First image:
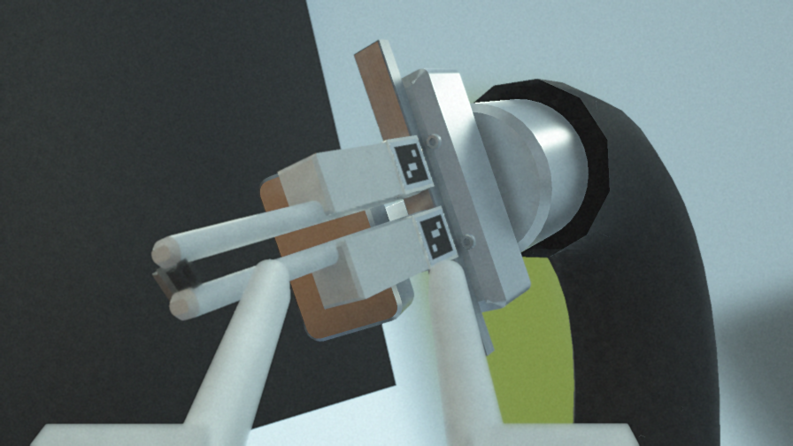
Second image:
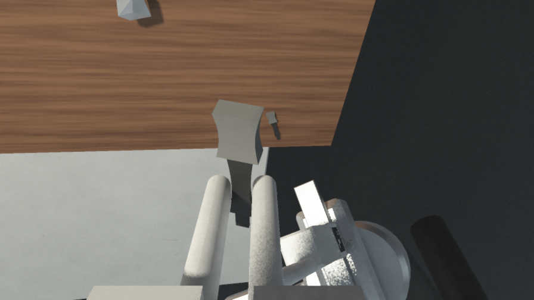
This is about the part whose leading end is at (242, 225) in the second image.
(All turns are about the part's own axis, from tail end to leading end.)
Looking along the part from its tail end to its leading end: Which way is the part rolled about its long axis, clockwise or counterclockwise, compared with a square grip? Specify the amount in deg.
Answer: clockwise, 14°
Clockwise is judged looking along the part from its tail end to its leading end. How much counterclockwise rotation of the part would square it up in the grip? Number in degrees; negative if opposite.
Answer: 14
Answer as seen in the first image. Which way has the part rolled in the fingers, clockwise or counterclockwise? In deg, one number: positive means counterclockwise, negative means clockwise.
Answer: 14
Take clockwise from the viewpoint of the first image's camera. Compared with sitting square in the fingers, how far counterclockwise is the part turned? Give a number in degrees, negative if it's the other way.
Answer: 14
